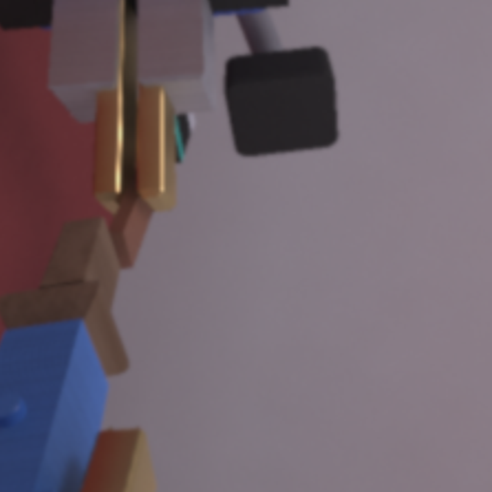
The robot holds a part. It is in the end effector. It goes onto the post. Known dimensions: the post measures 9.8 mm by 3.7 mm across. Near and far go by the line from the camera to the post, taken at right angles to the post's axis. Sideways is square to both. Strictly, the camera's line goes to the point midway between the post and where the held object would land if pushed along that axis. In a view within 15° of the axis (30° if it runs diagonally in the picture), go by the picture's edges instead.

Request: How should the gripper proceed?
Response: Tilt the part's back end 5 degrees to the left, pivoting on its leading end. Shift the part 5.6 mm to the right. Then slide it straight on.
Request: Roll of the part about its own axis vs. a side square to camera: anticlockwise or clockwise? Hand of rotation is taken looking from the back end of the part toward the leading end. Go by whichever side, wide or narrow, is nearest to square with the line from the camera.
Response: anticlockwise
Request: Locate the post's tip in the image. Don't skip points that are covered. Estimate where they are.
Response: (119, 251)
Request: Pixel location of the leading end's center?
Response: (93, 245)
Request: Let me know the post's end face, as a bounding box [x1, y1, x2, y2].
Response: [106, 232, 132, 269]
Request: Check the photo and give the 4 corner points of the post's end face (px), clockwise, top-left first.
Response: (106, 233), (123, 232), (132, 268), (116, 269)
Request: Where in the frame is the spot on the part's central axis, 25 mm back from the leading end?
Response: (69, 324)
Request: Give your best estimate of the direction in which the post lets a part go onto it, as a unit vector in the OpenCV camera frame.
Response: [-0.05, -0.50, 0.87]
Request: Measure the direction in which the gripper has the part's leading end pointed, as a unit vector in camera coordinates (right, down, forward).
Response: [-0.13, -0.53, 0.84]
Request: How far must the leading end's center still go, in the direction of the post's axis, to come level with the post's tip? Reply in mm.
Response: 1.5 mm
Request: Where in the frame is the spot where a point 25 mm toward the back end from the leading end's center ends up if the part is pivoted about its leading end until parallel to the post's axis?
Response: (57, 320)
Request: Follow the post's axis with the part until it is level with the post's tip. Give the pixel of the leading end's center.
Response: (95, 241)
